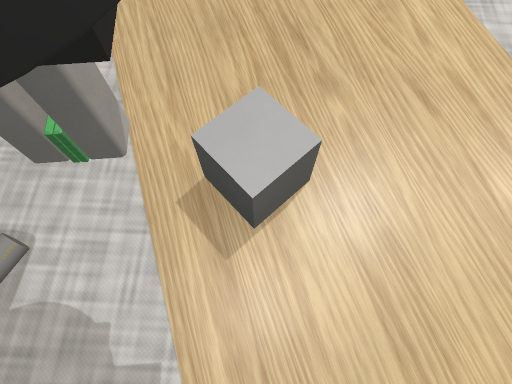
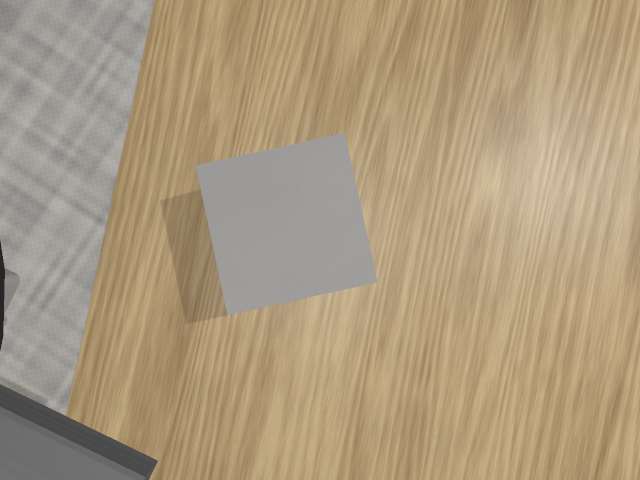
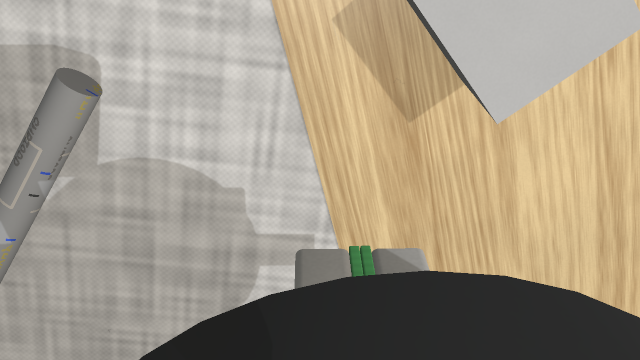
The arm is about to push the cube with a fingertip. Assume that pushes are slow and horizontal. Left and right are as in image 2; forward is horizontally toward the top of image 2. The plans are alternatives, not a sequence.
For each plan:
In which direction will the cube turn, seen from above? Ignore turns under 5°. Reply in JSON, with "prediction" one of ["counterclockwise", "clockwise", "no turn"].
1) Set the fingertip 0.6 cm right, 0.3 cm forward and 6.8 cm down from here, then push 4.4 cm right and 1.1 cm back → {"prediction": "counterclockwise"}
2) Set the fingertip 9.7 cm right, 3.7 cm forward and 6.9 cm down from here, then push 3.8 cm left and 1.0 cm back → {"prediction": "counterclockwise"}
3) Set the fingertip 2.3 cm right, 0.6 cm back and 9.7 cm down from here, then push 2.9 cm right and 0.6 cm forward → {"prediction": "counterclockwise"}
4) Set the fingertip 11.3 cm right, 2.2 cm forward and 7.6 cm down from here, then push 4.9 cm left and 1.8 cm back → {"prediction": "clockwise"}
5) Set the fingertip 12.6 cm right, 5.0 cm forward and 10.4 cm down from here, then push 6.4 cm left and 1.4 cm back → {"prediction": "counterclockwise"}
